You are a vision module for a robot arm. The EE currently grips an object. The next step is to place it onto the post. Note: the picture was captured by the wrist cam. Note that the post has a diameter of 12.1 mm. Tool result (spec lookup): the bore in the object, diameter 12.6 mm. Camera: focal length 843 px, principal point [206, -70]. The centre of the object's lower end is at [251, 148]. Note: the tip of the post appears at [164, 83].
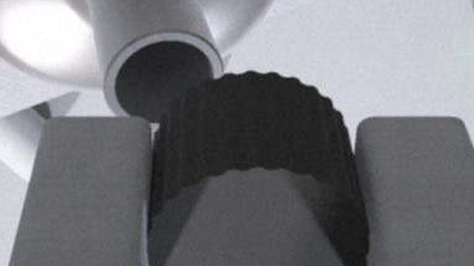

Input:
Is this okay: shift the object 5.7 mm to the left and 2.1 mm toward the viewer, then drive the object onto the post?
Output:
No. Swing the object's rear end 12° to the right, pivoting on its leading end. Then make that move, and push it straight on.
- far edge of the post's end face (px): [181, 128]
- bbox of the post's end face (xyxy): [103, 30, 224, 132]
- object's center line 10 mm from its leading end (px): [256, 238]
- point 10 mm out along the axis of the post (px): [183, 149]
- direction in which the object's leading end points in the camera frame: [0.00, -0.48, 0.88]
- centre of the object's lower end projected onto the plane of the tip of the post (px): [224, 80]
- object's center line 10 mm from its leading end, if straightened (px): [283, 231]
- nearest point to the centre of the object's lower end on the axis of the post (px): [184, 152]
